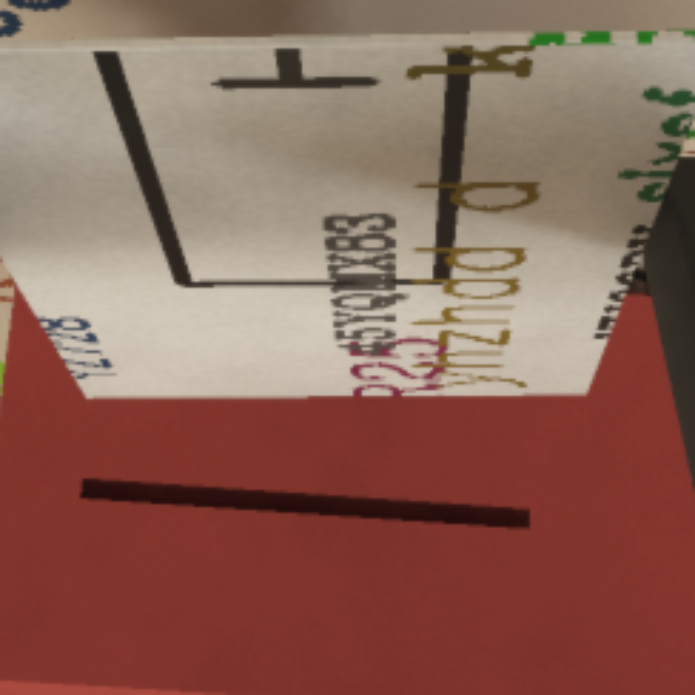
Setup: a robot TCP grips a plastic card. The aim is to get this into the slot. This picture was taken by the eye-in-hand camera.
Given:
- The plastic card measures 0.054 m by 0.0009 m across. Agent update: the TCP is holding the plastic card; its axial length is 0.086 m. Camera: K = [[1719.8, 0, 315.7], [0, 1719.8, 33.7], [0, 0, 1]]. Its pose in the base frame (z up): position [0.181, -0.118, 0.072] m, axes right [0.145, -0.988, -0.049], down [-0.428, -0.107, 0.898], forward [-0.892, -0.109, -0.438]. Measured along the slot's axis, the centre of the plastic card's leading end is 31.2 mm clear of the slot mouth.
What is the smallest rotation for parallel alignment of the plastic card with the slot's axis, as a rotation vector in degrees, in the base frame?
[0, 0, -8]

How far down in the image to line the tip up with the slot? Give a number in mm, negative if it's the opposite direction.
6

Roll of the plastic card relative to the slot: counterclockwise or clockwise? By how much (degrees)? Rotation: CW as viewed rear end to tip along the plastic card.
2.6 degrees counterclockwise

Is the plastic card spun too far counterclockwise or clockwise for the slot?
Counterclockwise

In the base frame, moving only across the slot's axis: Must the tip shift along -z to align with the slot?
No

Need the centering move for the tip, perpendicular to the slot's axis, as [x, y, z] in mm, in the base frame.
[0.0, -0.2, 6.0]

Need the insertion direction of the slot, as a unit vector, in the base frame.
[-1.00, -0.05, 0.00]

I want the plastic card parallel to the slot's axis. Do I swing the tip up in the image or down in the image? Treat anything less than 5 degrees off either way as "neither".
neither

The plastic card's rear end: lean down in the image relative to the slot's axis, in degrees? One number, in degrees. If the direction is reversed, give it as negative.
-0.8

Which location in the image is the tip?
x=335, y=392

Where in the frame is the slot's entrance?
x=307, y=503

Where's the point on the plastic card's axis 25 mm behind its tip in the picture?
x=327, y=324

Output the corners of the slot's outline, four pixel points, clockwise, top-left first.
x=82, y=478, x=530, y=508, x=530, y=529, x=79, y=498

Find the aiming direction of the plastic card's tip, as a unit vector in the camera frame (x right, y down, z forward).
[0.04, 0.45, 0.89]

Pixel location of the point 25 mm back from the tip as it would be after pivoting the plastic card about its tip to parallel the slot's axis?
x=363, y=328

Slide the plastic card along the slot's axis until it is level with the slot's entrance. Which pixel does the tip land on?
x=308, y=454
